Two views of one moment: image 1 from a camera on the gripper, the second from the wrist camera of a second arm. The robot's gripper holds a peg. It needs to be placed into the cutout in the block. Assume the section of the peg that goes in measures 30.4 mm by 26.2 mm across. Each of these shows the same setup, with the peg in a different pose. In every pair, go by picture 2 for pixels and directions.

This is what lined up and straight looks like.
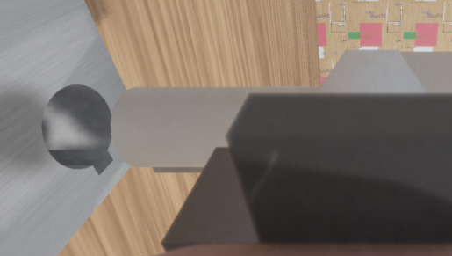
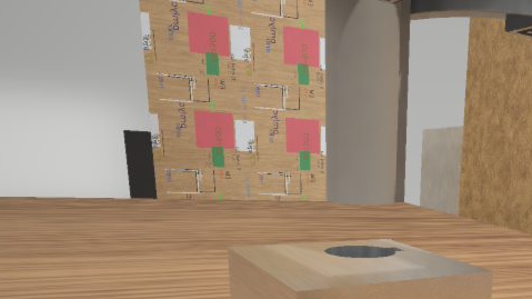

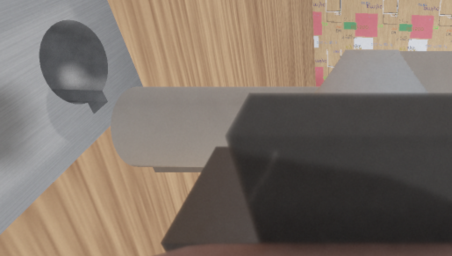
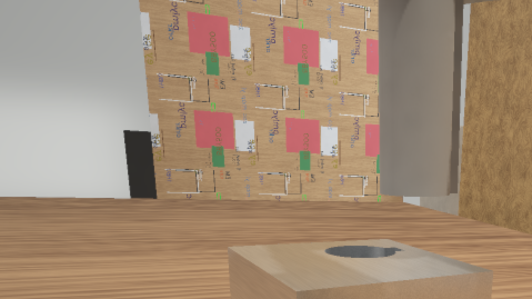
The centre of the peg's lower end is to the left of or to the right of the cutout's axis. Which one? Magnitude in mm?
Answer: right, 20 mm

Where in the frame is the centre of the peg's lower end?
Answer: [415, 193]

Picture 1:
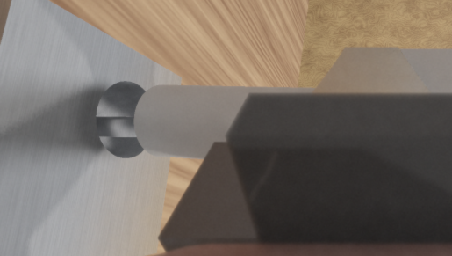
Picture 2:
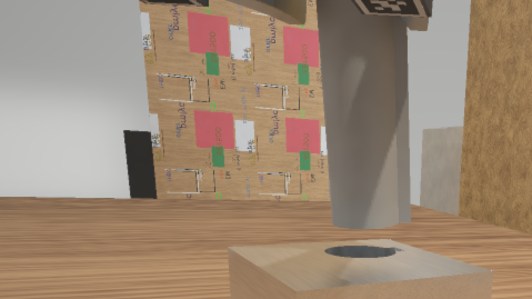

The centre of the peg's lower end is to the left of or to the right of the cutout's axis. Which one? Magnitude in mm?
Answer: right, 2 mm

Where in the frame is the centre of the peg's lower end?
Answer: [366, 222]

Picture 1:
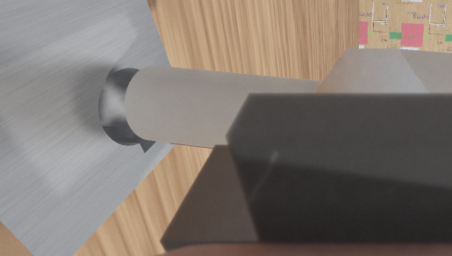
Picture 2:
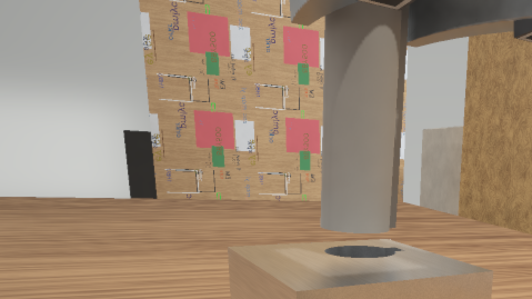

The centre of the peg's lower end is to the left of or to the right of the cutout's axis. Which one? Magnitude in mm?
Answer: left, 2 mm

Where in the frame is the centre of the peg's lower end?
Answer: [355, 228]

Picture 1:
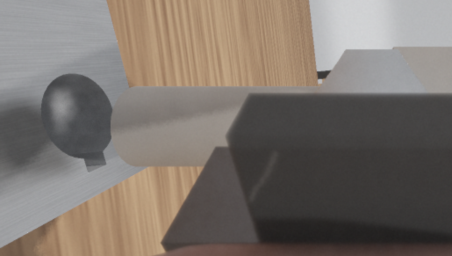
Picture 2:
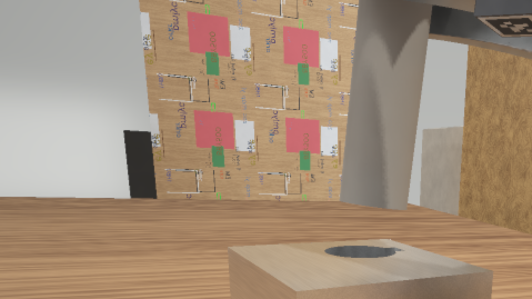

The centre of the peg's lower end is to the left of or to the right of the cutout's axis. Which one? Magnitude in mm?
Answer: right, 5 mm

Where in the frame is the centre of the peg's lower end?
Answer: [373, 205]
